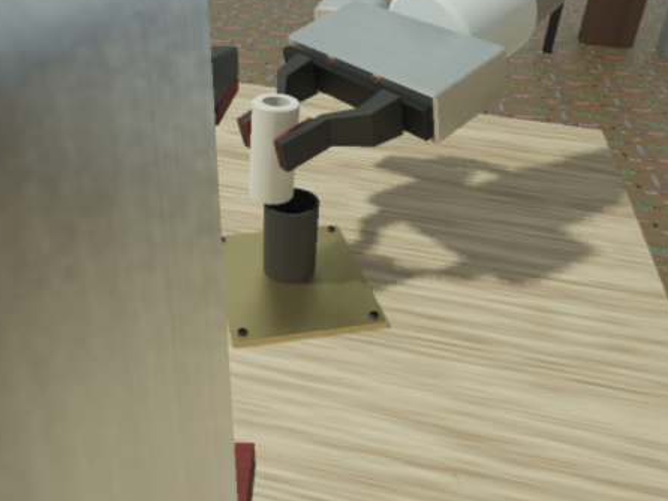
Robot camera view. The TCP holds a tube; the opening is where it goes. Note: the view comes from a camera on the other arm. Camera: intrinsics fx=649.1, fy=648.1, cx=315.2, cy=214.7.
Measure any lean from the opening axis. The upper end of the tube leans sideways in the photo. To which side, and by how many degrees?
Right, 2°
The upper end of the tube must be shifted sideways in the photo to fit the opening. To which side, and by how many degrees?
Left, 2°
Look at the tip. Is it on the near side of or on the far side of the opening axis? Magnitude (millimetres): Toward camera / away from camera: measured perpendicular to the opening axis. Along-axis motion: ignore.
Far side, 2 mm
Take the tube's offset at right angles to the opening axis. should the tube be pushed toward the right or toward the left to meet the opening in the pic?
toward the right
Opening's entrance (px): (291, 201)
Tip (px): (271, 193)
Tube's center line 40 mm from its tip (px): (275, 120)
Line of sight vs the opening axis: 60°
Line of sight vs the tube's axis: 61°
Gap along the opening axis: 3 mm
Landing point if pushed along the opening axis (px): (270, 198)
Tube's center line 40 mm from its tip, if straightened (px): (272, 120)
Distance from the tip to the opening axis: 11 mm
